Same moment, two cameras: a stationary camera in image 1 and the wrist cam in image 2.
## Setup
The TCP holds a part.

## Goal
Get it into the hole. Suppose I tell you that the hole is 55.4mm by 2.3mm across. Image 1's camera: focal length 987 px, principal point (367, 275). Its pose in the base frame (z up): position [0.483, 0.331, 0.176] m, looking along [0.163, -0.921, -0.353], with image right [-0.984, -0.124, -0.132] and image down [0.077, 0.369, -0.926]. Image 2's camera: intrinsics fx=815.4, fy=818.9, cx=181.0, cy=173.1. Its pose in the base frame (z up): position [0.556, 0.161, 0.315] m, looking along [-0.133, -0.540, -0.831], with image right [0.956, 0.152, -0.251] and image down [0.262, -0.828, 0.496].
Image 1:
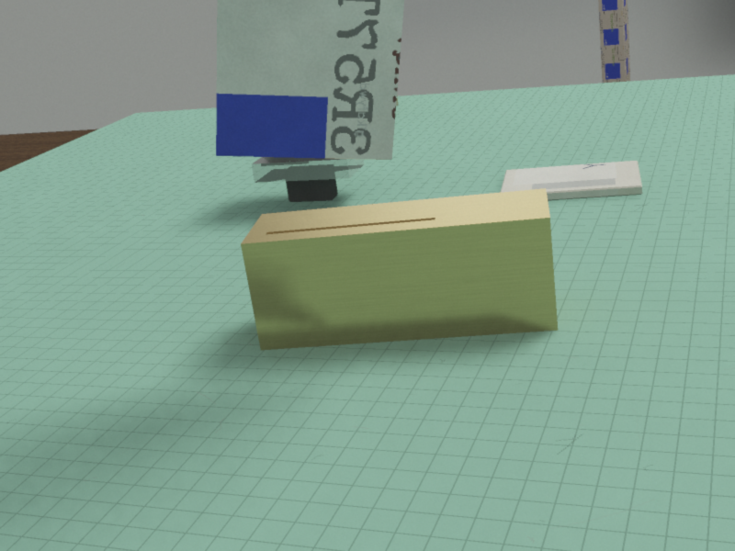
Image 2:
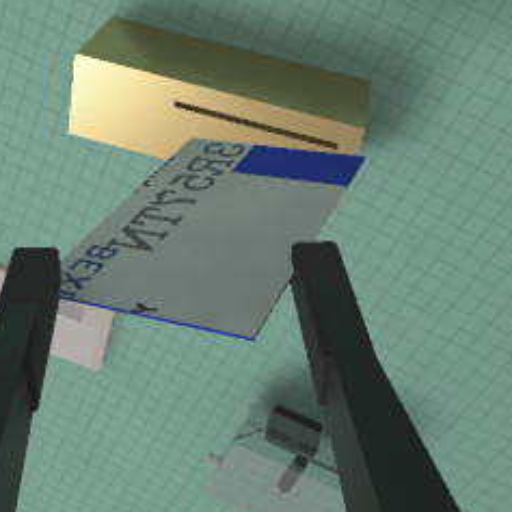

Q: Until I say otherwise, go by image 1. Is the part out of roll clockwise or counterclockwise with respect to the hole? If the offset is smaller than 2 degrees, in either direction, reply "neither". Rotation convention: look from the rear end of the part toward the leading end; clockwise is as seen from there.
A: counterclockwise

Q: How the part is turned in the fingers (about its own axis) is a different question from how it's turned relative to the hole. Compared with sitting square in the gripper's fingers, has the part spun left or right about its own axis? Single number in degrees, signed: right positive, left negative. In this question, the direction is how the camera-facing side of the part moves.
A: +5

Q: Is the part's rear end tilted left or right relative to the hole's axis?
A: right

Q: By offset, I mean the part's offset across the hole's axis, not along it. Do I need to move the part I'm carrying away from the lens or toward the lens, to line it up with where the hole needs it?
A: I need to move it away from the lens.

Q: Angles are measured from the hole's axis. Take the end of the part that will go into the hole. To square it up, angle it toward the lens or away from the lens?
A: Toward the lens

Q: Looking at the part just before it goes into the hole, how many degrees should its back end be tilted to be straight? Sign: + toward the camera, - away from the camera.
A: -2°
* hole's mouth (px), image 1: (349, 226)
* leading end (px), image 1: (305, 157)
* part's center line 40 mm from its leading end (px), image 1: (310, 24)
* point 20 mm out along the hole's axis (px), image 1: (340, 166)
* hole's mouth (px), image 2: (254, 124)
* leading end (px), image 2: (274, 147)
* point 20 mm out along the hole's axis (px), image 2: (243, 154)
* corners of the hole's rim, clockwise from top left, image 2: (174, 100), (338, 143), (336, 149), (173, 106)
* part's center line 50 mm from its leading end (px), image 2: (204, 230)
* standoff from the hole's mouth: 25.9 mm
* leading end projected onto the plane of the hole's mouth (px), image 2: (287, 109)
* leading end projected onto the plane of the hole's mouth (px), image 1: (317, 237)

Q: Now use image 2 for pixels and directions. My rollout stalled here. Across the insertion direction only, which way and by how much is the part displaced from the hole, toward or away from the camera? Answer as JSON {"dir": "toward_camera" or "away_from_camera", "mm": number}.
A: {"dir": "toward_camera", "mm": 9.2}

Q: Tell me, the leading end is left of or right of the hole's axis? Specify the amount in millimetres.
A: right, 8.2 mm
